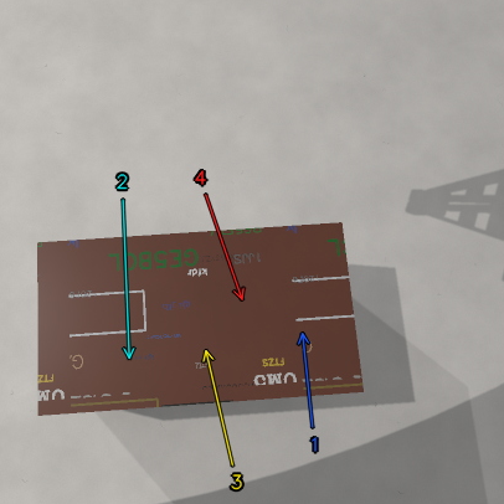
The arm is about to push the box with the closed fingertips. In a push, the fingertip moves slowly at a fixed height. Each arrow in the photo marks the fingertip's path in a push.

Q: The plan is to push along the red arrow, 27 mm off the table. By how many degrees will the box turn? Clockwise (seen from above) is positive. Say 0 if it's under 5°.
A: 26
